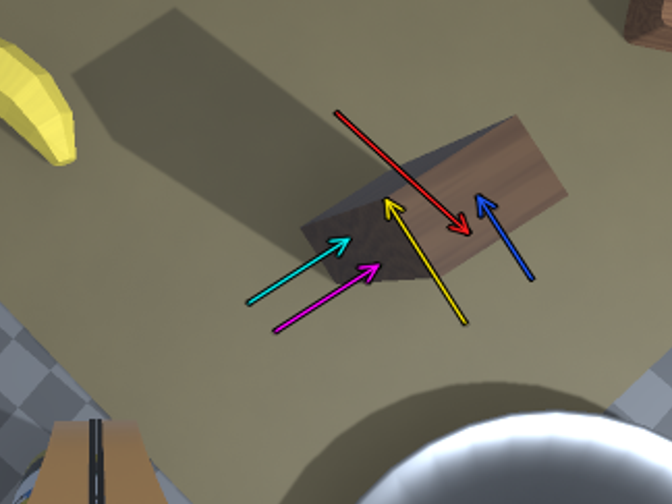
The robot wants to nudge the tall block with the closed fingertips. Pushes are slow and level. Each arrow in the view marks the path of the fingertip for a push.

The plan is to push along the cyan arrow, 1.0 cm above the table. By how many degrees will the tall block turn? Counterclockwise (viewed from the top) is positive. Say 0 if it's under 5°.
0
